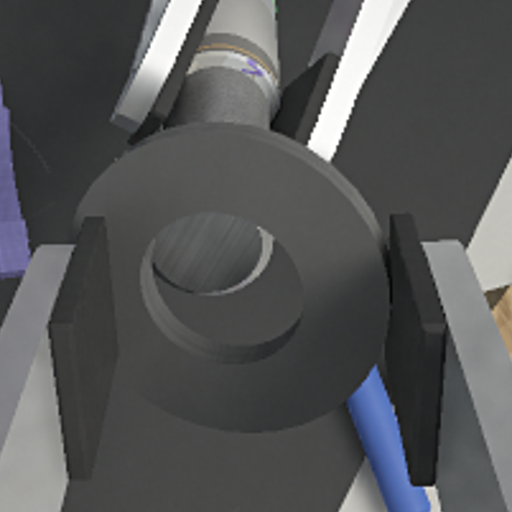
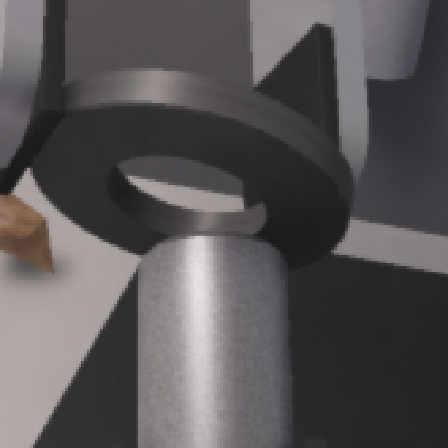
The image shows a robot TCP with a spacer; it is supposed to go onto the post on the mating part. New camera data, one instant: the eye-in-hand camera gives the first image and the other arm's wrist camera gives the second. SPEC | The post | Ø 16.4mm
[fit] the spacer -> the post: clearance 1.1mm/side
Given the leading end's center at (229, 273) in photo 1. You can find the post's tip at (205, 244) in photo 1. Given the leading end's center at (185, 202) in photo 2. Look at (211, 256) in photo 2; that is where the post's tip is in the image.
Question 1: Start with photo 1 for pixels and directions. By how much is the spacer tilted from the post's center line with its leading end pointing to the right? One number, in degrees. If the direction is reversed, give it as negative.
13
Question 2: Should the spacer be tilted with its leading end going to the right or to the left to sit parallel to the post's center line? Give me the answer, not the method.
Left
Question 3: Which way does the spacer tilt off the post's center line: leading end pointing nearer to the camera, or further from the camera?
Further
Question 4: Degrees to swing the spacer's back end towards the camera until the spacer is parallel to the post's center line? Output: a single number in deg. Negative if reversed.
-4
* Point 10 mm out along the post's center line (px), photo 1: (200, 289)
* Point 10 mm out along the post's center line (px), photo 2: (209, 176)
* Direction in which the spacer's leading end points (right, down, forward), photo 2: [-0.22, 0.93, -0.30]
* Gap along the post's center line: 6.3 mm
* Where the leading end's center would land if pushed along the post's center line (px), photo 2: (186, 253)
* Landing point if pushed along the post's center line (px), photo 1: (230, 246)
